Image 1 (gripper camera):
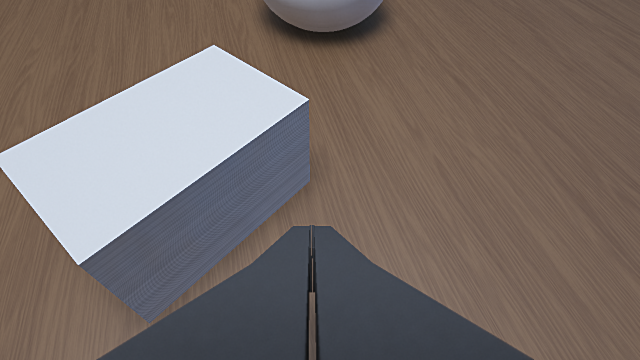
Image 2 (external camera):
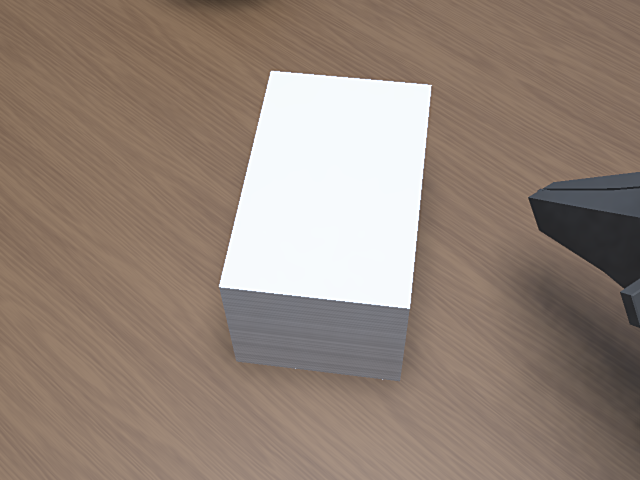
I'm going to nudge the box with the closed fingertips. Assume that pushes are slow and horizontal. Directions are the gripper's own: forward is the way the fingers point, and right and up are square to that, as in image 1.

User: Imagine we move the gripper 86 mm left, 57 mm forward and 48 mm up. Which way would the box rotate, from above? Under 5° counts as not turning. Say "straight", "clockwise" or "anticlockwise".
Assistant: straight
